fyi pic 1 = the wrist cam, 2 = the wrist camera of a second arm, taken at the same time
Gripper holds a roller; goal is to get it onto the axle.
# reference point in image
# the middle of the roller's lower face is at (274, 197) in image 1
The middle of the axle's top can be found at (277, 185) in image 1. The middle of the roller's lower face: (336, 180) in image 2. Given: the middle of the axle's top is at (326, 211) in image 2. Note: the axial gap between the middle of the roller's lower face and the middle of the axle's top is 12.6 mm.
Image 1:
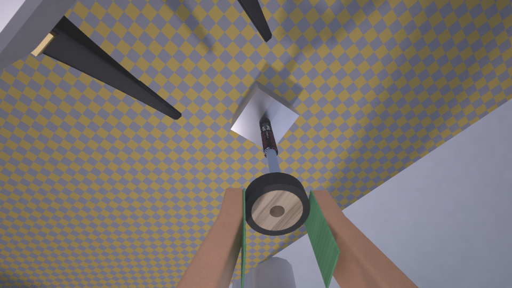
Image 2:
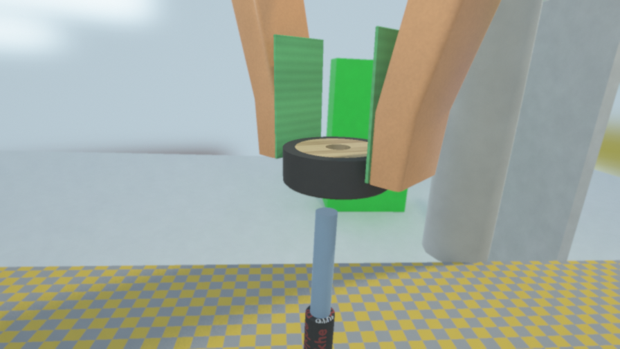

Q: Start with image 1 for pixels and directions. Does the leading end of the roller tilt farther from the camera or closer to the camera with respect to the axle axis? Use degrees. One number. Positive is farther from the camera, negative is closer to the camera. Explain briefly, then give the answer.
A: If it were straight, the roller would be seen about 41° from end-on
It's seen about 39° from end-on
Its rear end leans 41 - 39 = 2° closer to the camera, so its leading end points farther from the camera
=> 2
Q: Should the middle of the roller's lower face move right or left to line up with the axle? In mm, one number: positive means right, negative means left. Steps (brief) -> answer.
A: Leading end at (274, 197), axle at (277, 185)
Gap along the axis ≈ 12.6 mm
Pushed straight on, it lands at (272, 184)
Its miss has a component of 5.3 px left
Scale that way ≈ 1.53 px/mm
Offset = 5.3 / 1.53 = 3.5 mm
=> 3.5
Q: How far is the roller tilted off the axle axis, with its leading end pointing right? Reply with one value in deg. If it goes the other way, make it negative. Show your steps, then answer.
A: Leading end at (274, 197)
10 mm back along its center line: (276, 209)
If it were straight, that would be at (276, 209)
The difference has a component of 0.4 px right
At about 1.78 px/mm, that's 0.4 / 1.78 = 0.2 mm
Its rear end leans asin(0.2 / 10) = 1° that way, so its leading end points left
=> -1
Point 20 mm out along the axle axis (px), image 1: (282, 206)
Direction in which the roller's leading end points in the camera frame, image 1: [-0.06, -0.42, 0.90]
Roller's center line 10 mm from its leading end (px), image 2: (337, 152)
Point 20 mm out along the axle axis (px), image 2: (330, 158)
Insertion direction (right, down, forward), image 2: [-0.05, 0.96, 0.29]
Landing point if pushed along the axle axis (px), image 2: (334, 214)
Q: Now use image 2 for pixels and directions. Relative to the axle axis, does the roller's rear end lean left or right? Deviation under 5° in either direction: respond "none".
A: none
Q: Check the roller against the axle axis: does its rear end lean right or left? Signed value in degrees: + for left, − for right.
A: 2
